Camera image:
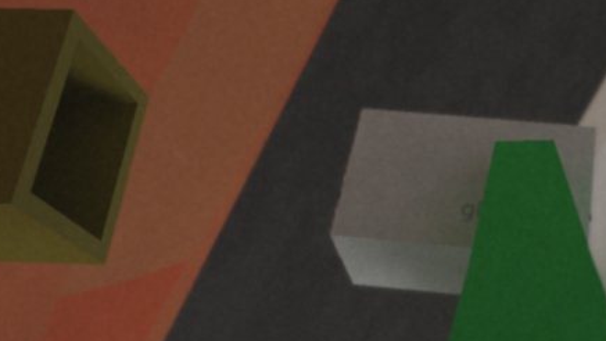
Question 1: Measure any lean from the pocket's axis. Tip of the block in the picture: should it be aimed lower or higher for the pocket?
lower

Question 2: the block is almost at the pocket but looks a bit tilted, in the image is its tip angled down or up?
its tip is angled up.

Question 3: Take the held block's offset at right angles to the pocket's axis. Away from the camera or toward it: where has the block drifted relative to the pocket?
Away from it

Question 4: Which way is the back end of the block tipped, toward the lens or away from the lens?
Toward the lens

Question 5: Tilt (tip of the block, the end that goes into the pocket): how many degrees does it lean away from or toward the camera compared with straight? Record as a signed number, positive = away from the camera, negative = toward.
2.2°

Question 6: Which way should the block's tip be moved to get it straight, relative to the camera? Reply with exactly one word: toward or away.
toward

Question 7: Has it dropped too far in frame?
Yes
